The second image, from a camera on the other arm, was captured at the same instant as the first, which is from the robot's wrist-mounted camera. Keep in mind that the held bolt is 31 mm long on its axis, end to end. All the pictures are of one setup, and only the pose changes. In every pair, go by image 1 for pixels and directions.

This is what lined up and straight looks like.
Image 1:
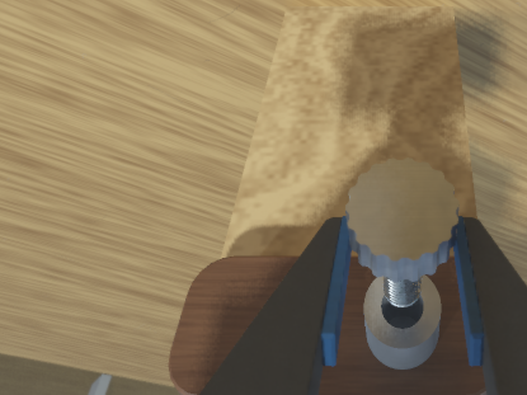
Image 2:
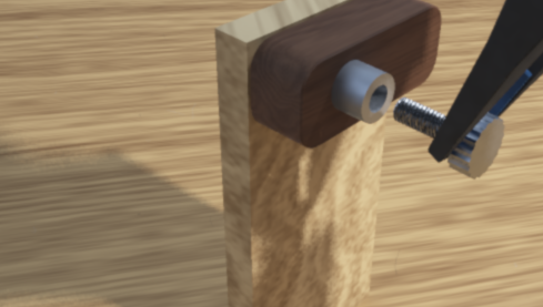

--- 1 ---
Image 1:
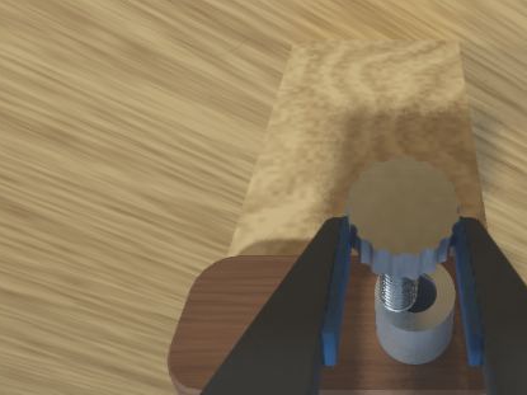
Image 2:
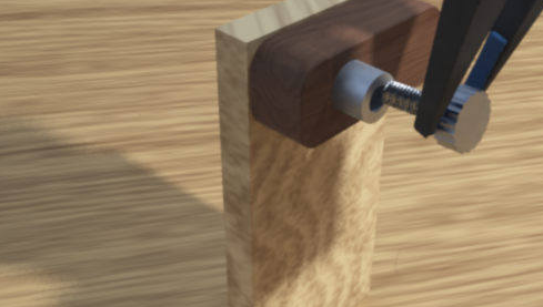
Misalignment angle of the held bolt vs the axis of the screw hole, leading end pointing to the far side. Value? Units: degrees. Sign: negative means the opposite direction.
6

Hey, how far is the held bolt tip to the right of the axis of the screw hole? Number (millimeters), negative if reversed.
-3.5

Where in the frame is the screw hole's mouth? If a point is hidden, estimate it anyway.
(414, 291)

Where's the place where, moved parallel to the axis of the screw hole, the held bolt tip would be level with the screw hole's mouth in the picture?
(397, 297)

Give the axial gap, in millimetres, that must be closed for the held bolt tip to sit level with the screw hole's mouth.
1.4 mm
